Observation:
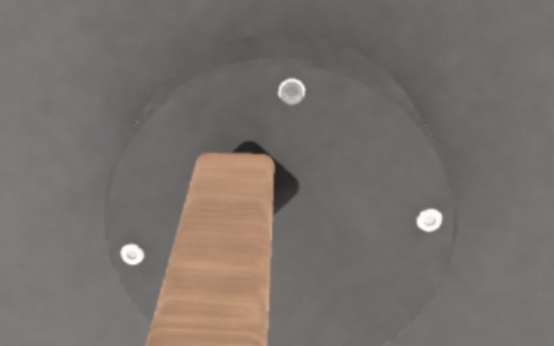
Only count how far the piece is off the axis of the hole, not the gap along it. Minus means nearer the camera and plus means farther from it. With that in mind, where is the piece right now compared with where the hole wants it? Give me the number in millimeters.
-2.8 mm
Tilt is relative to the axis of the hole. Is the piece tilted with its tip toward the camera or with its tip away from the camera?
It's tilted 5° with its tip toward the camera.
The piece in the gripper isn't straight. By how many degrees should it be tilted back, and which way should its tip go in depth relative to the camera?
5°, tip away from the camera
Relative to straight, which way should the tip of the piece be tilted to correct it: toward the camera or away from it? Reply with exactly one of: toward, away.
away
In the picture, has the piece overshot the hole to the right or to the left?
It has overshot to the left.
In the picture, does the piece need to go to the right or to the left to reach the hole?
It needs to go to the right.
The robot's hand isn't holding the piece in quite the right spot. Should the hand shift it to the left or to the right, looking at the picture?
It should shift it to the right.
